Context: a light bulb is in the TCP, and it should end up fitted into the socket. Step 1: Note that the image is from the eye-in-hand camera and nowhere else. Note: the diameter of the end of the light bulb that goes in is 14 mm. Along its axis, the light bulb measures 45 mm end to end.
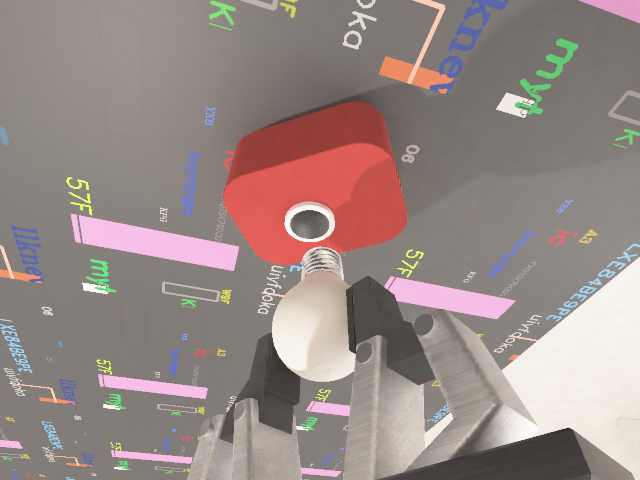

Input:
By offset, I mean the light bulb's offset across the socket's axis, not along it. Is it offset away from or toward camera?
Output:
Away

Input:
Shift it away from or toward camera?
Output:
Toward

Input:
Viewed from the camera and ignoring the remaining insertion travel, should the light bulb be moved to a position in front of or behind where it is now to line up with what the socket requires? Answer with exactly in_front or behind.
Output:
in_front

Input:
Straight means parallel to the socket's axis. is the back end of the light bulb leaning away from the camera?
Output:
no

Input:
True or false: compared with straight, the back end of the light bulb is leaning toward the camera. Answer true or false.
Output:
true

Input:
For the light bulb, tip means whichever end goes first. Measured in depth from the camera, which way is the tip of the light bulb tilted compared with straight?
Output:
Away from the camera

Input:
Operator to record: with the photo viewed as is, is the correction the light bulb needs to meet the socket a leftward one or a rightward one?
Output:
Leftward

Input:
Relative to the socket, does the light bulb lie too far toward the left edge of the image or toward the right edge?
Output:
It lies too far toward the right edge.

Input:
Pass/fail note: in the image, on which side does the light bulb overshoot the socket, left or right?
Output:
Right
